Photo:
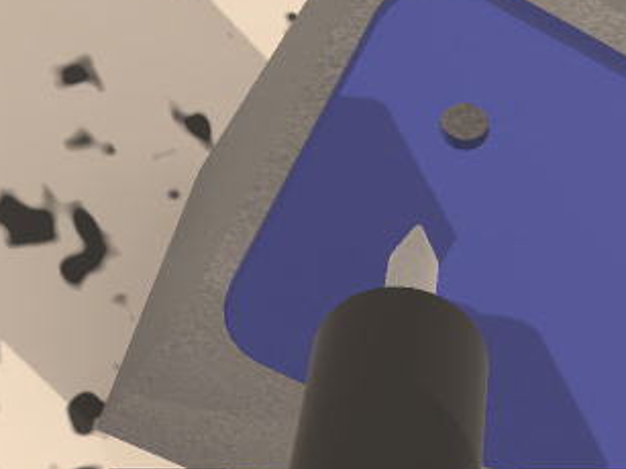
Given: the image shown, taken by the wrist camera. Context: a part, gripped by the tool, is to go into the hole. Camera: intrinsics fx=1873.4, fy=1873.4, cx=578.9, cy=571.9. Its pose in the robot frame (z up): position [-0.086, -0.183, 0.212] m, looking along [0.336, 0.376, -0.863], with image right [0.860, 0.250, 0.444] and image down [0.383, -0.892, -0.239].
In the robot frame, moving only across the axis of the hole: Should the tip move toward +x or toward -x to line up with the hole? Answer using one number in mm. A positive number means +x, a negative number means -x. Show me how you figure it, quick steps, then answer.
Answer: Move to the right ≈ 3.3 mm, along [0.90, 0.24, 0.36]
Move further from the camera ≈ -0.4 mm, along [0.43, -0.50, -0.75]
x: 3.3 × 0.9 + -0.4 × 0.43 = 2.8 mm
Answer: 2.8
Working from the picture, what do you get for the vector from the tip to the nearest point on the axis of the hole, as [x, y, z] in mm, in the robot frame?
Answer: [2.8, 1.0, 1.5]
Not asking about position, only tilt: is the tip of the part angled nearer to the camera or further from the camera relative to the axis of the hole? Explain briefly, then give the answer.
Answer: If it were straight, the part would be seen about 28° from end-on
It's seen about 30° from end-on
Its tail end leans 30 - 28 = 2° further from the camera, so its tip points nearer to the camera
Answer: nearer
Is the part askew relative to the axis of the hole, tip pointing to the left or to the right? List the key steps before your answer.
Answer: Tip at (418, 228)
20 mm back along its center line: (399, 371)
If it were straight, that would be at (409, 363)
The difference has a component of 9.4 px to the left
At about 14.53 px/mm, that's 9.4 / 14.53 = 0.6 mm
Its tail end leans asin(0.6 / 20) = 2° that way, so its tip points to the right
Answer: right
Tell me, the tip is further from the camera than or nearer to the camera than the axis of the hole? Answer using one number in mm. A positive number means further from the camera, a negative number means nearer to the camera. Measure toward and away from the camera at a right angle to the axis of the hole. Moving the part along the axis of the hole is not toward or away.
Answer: 0.4
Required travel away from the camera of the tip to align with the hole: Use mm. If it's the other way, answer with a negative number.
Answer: -0.4
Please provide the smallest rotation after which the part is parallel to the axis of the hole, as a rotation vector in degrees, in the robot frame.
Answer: [-3, 0, 1]
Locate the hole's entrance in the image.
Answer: (464, 126)
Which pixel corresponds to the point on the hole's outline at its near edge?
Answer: (465, 103)
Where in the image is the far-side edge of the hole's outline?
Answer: (463, 150)
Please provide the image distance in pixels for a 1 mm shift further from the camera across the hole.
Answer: 11.0
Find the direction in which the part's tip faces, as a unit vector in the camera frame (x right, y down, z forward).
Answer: [0.00, -0.64, 0.77]
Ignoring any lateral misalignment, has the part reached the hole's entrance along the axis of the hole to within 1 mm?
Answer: no
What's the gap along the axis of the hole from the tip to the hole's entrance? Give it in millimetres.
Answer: 18.1 mm
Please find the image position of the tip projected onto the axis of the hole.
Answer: (461, 226)
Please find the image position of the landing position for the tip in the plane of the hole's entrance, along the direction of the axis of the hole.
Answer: (425, 128)
